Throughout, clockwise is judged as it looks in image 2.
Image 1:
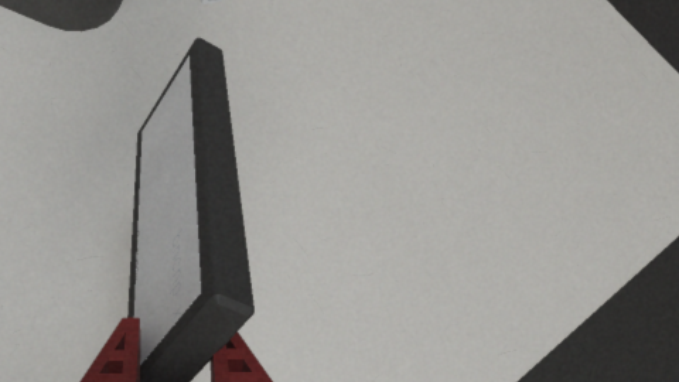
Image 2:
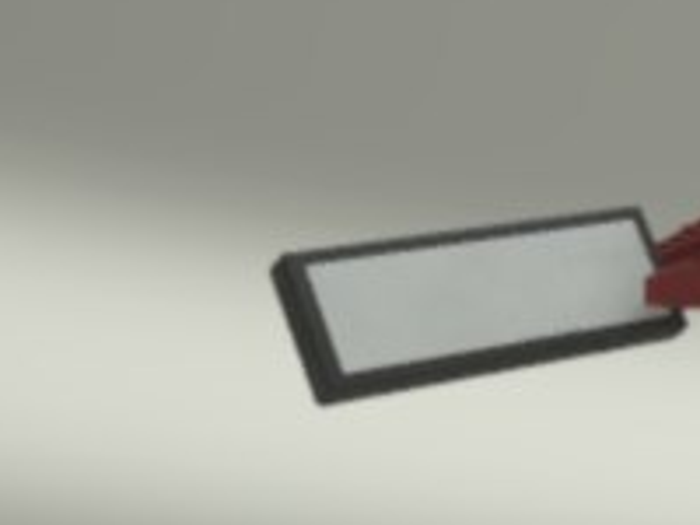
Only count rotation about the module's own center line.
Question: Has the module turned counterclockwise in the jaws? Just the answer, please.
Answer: Yes
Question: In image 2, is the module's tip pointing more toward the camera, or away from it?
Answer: Toward
